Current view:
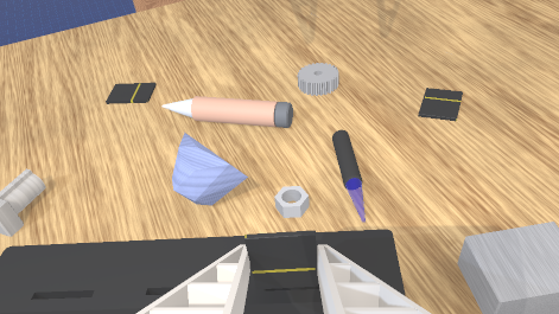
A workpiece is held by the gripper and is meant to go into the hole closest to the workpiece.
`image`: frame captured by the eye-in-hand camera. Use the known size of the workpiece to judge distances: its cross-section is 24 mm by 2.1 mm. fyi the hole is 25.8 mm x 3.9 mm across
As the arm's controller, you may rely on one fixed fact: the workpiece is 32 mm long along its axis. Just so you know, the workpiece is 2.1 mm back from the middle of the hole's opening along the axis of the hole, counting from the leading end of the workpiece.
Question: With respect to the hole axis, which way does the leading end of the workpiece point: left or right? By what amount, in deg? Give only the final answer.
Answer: 0.8 deg right
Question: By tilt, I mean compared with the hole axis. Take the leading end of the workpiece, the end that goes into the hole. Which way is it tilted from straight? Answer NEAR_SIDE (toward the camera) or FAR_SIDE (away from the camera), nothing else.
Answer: FAR_SIDE
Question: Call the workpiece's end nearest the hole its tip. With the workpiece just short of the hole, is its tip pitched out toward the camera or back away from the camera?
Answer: Back away from the camera
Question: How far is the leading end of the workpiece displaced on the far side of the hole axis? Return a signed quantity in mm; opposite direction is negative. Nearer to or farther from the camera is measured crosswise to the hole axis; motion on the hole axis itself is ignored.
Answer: -1
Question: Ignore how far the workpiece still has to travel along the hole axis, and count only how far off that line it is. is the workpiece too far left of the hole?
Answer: yes
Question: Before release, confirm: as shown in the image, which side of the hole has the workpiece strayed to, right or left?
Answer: Left
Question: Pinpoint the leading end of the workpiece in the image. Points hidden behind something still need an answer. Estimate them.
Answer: (287, 285)
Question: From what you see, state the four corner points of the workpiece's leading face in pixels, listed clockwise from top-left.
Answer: (256, 285), (317, 282), (318, 286), (256, 289)
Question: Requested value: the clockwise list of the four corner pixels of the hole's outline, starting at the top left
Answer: (264, 283), (329, 281), (329, 288), (264, 290)
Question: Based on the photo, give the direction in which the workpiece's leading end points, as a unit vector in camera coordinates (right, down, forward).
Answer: [0.08, 0.58, 0.81]
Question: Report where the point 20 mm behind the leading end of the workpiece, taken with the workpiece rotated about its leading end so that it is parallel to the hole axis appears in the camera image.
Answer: (282, 248)
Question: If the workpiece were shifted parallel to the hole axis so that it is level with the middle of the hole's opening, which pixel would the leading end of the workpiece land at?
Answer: (287, 289)
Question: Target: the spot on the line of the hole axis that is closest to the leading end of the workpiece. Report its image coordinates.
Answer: (296, 282)
